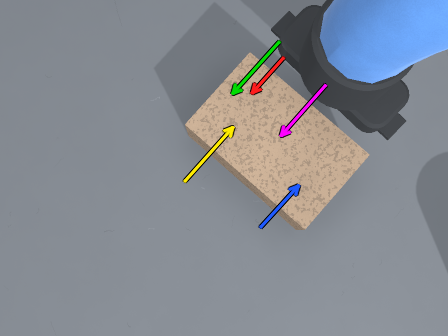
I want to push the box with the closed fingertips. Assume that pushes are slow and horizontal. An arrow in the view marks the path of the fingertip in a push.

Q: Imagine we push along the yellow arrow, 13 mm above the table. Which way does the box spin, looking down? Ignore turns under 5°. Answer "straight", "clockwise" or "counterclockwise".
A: clockwise
